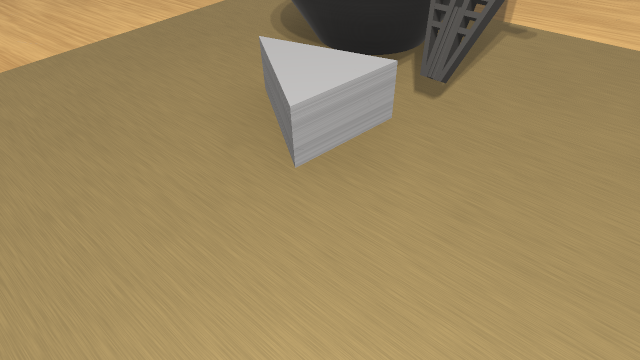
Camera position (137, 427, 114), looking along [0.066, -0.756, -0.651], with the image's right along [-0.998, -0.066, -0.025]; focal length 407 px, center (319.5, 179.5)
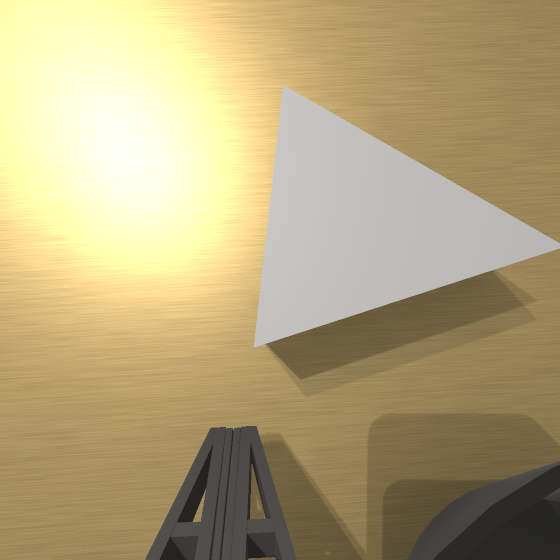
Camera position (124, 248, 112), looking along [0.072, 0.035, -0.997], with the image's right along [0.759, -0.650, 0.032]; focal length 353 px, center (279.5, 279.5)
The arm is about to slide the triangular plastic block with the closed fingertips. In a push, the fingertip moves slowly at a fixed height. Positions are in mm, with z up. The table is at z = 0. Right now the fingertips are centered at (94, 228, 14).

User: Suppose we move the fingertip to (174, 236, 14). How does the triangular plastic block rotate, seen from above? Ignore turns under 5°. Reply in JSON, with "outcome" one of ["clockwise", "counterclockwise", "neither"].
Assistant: {"outcome": "counterclockwise"}

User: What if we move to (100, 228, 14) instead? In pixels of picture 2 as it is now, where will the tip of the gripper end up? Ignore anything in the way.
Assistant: (252, 420)

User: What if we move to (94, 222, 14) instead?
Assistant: (249, 454)

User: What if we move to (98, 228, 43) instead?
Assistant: (237, 477)
